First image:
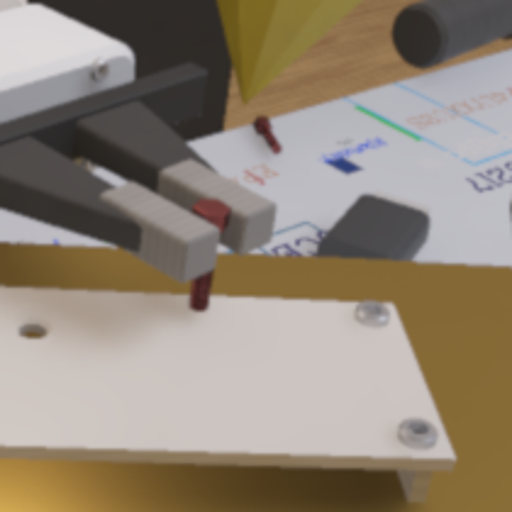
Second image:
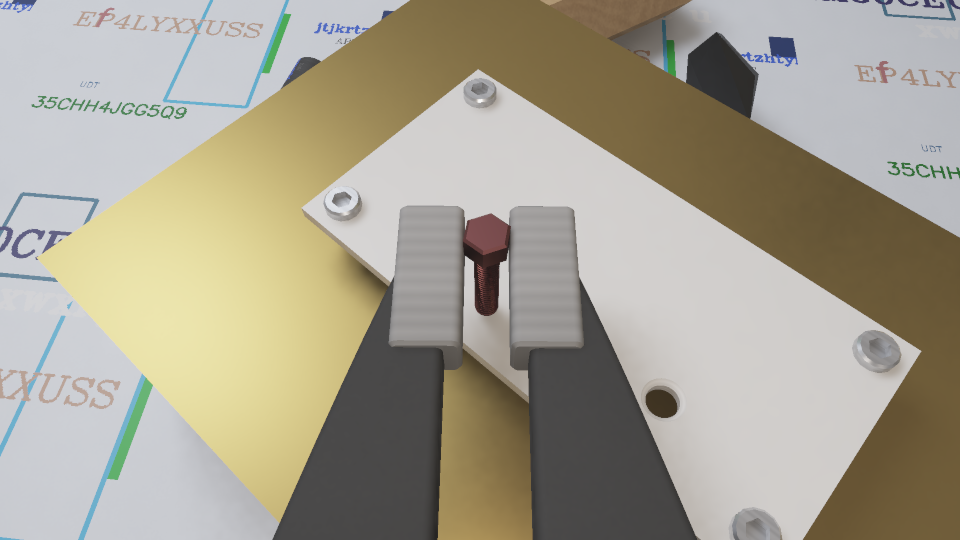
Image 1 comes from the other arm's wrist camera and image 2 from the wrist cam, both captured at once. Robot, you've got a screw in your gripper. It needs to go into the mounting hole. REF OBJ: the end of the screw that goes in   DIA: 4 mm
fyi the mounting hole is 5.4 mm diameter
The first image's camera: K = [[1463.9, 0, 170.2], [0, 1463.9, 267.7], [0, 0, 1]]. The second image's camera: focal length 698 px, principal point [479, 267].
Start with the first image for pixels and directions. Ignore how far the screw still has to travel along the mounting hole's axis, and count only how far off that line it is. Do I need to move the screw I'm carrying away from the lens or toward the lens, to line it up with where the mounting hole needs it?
I need to move it toward the lens.
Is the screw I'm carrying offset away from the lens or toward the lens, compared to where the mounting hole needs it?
It's offset away from the lens.
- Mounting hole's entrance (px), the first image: [32, 328]
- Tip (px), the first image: [198, 306]
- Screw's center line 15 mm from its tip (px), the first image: [207, 238]
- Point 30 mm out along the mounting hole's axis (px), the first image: [43, 182]
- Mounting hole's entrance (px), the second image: [663, 399]
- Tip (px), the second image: [486, 306]
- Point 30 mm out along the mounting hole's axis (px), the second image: [718, 309]
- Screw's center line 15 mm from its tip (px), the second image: [486, 258]
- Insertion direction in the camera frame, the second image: [0.01, 0.52, 0.85]
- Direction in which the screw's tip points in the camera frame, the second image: [0.01, 0.52, 0.85]
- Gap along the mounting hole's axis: 0.0017 m
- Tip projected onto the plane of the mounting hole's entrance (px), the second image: [486, 310]
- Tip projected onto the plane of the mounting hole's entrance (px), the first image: [197, 314]
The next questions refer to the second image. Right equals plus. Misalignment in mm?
-31.0 mm
